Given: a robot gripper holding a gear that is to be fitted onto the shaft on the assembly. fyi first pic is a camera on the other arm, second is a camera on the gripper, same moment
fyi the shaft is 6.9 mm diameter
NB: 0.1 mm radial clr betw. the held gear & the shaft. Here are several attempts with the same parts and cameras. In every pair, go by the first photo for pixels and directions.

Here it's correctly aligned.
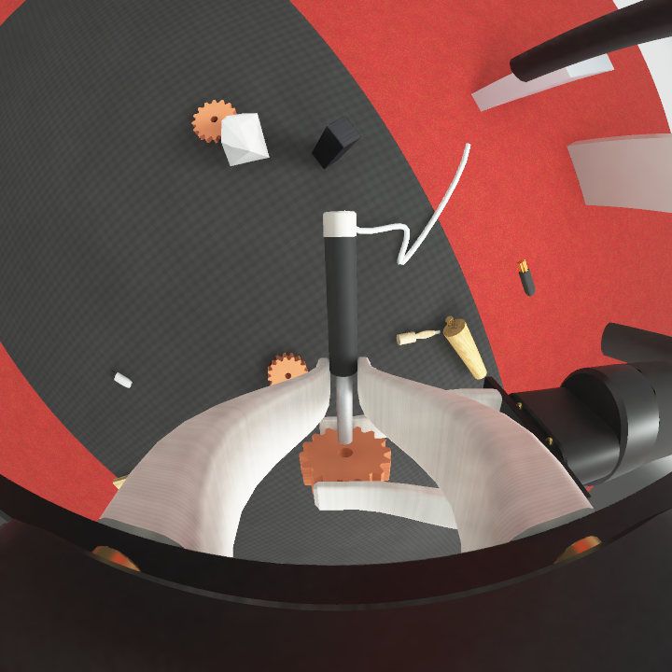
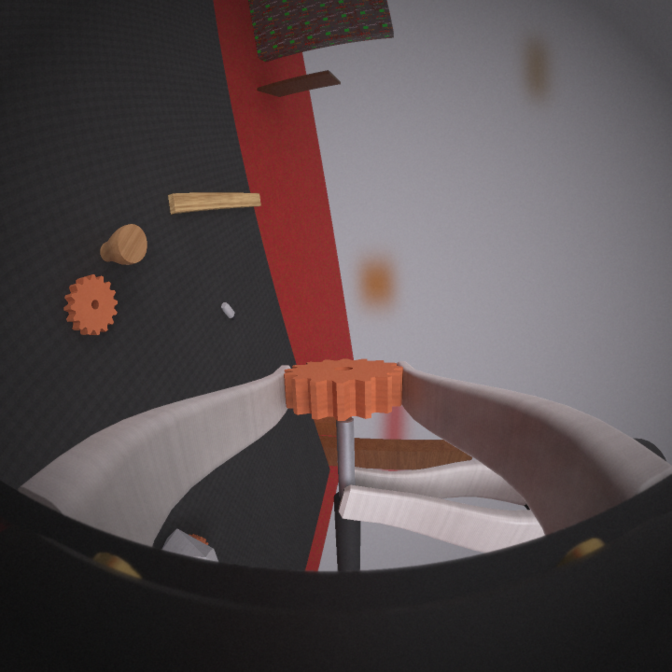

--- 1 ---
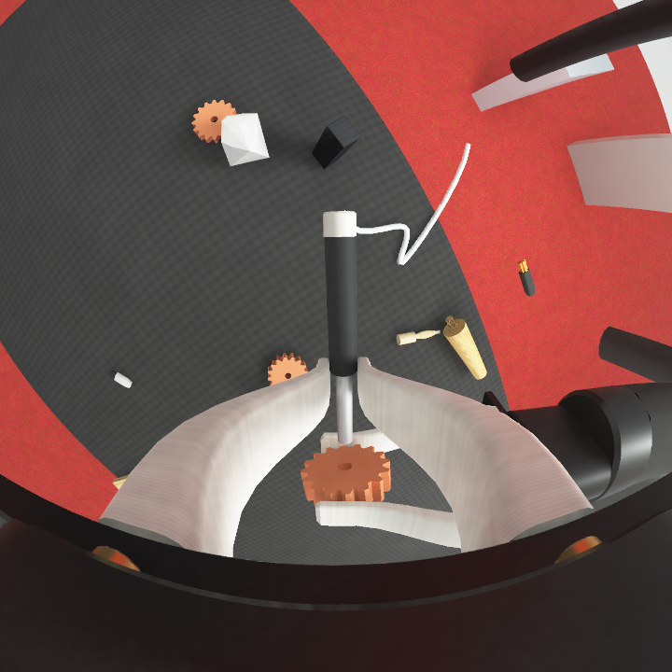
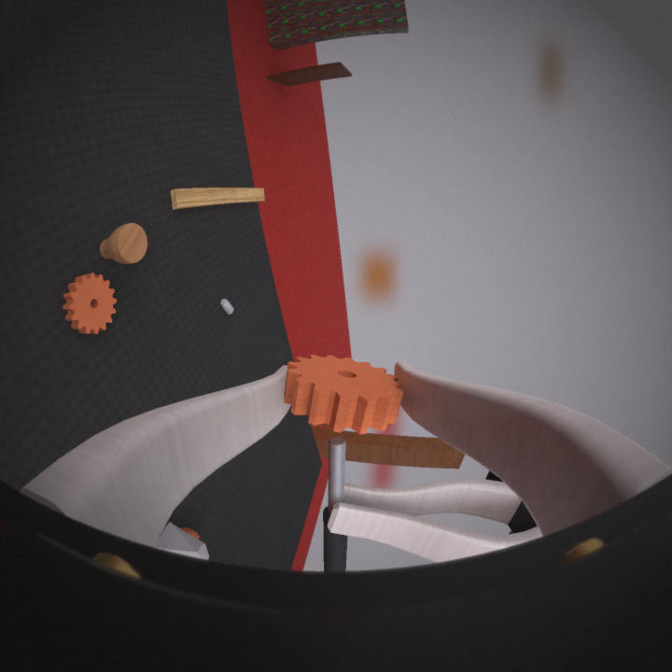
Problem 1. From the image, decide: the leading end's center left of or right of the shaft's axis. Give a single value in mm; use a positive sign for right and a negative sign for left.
0
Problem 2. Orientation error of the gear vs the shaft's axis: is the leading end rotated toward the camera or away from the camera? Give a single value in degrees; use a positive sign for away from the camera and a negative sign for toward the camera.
10
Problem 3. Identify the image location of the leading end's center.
[345, 466]

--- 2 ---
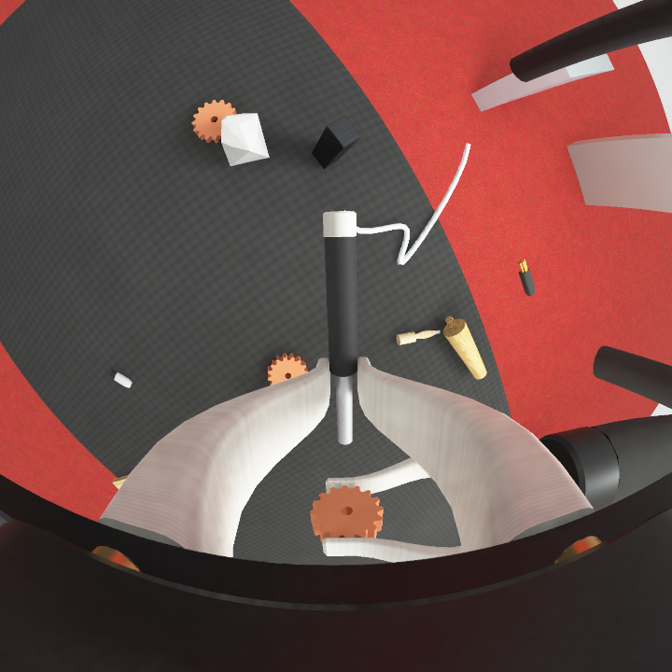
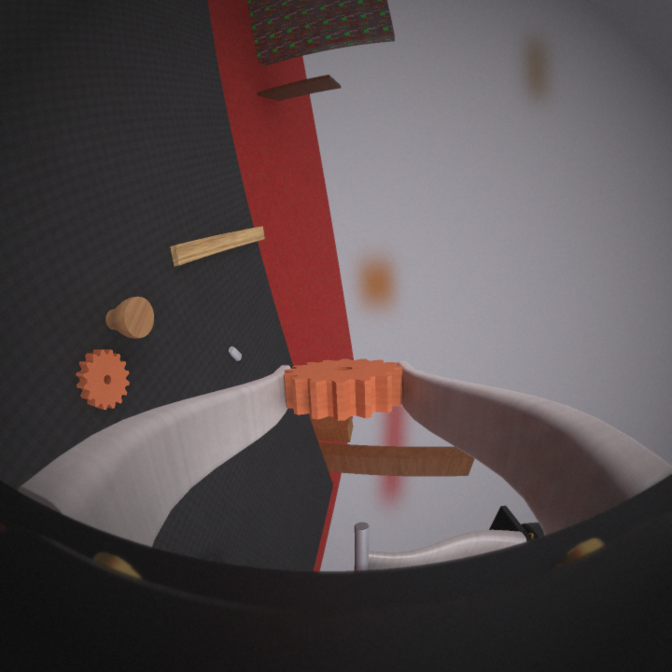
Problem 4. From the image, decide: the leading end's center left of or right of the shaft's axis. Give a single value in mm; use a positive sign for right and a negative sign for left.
0
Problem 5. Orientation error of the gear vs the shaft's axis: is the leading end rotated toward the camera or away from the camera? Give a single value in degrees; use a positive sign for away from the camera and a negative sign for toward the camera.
0
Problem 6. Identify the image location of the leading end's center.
[346, 510]
